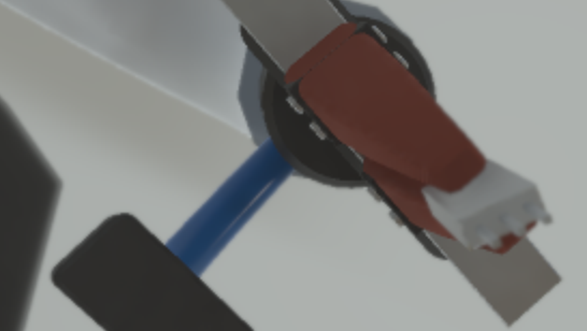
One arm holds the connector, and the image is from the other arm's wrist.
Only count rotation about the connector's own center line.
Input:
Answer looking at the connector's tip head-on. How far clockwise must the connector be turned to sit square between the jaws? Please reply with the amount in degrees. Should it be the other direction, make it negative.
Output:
-17

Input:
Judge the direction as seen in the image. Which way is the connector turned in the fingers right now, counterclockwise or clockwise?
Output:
Clockwise

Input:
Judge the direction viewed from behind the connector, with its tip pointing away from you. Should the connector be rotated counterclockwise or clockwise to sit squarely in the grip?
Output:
Clockwise
